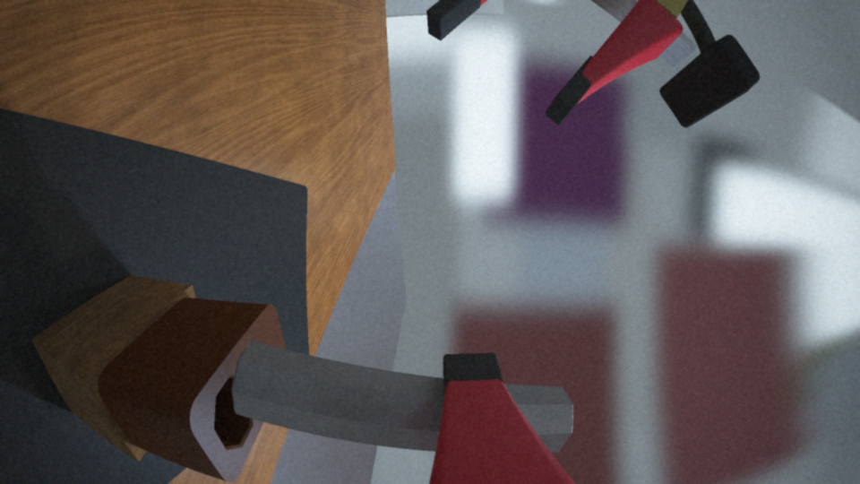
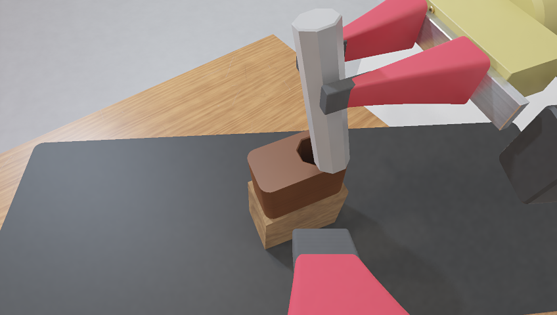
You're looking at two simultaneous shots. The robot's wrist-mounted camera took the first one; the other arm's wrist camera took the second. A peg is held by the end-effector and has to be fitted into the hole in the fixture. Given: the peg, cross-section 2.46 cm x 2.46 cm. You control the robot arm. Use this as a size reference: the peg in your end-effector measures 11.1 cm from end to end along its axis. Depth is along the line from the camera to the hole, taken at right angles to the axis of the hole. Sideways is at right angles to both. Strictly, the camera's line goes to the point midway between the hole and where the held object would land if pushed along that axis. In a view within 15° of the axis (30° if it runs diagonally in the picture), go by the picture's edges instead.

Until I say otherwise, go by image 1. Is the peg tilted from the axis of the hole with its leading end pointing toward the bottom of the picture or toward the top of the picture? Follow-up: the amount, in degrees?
6 degrees up

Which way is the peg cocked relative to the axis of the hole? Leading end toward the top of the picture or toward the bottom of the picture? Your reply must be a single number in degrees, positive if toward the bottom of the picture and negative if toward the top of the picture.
-6

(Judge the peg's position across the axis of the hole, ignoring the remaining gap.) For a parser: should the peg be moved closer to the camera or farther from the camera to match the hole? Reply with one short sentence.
It should be moved farther from the camera.

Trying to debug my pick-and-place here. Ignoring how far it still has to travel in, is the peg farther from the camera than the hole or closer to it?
Closer

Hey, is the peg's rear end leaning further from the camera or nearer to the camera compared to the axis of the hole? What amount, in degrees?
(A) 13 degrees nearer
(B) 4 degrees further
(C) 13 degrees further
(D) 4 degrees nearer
C

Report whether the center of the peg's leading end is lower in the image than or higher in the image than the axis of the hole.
Higher

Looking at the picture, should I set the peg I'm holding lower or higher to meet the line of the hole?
lower
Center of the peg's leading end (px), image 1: [245, 377]
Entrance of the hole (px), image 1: [235, 413]
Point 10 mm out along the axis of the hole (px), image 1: [257, 417]
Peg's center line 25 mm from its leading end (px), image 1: [317, 395]
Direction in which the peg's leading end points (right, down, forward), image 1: [-0.97, -0.20, -0.14]
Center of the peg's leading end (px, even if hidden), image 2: [332, 161]
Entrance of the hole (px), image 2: [314, 149]
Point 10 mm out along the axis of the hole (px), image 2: [315, 142]
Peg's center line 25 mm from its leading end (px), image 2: [329, 137]
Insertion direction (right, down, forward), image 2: [0.04, 0.54, 0.84]
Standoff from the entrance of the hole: 14.0 mm
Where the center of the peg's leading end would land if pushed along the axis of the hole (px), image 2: [330, 170]
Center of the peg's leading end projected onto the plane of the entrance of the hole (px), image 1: [212, 371]

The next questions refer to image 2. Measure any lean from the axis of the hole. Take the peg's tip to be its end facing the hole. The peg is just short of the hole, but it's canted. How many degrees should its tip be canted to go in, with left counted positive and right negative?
+11°
